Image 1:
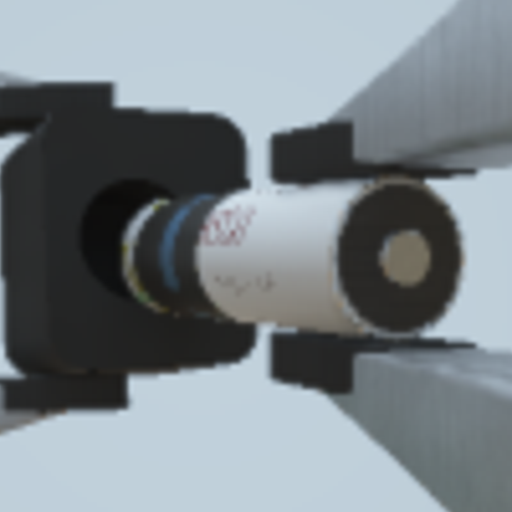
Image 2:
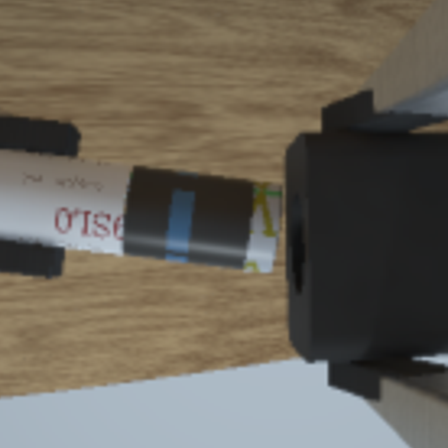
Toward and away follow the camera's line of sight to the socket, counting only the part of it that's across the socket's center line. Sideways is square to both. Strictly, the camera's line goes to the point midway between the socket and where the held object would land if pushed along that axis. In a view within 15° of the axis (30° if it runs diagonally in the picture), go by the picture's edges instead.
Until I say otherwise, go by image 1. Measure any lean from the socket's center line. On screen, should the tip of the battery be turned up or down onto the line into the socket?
down

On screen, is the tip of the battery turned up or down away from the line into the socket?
up

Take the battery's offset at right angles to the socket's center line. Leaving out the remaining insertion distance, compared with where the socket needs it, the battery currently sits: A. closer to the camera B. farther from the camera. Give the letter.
B

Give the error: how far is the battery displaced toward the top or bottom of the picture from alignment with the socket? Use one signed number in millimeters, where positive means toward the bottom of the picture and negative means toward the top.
+4.8 mm

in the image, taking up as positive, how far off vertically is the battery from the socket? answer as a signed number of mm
-4.8 mm

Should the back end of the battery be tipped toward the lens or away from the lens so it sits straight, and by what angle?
Away from the lens, 3°

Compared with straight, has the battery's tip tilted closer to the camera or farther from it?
Farther from the camera.

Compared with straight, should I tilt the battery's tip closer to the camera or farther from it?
Closer to the camera.
